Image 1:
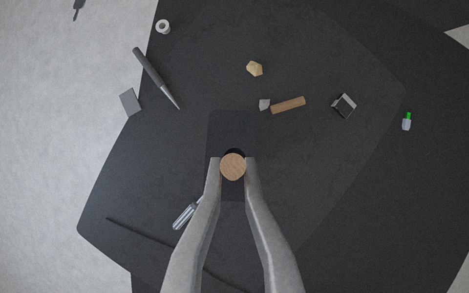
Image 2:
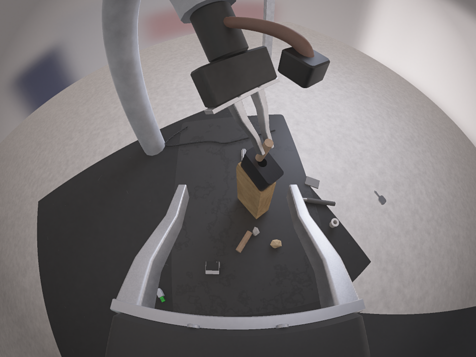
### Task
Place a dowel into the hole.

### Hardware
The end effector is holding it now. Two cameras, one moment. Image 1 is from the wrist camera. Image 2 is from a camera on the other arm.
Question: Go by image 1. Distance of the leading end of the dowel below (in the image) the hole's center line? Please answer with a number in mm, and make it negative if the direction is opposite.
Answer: 8.8

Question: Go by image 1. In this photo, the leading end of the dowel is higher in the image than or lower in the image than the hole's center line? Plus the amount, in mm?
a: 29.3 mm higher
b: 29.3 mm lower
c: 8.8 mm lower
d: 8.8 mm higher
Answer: c
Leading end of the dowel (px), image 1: (232, 171)
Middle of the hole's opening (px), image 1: (234, 158)
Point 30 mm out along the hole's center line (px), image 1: (234, 153)
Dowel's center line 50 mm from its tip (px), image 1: (232, 166)
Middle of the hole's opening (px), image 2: (262, 162)
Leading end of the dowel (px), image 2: (259, 157)
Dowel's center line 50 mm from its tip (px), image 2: (268, 143)
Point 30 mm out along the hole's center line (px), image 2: (268, 154)
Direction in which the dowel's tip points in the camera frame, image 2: [-0.16, 0.34, 0.93]
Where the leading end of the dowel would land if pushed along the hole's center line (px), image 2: (259, 157)
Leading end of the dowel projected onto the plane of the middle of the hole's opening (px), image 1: (232, 171)

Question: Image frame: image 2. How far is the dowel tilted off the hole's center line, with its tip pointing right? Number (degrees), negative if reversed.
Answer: 0
